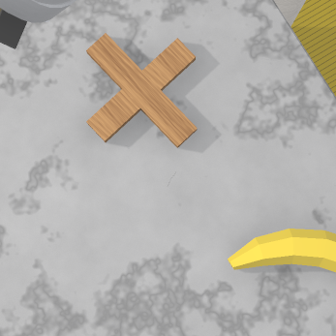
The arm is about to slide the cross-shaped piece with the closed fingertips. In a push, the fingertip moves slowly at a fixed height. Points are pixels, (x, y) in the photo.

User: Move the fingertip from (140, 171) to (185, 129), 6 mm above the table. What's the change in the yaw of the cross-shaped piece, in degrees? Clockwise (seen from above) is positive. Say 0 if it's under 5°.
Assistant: -17
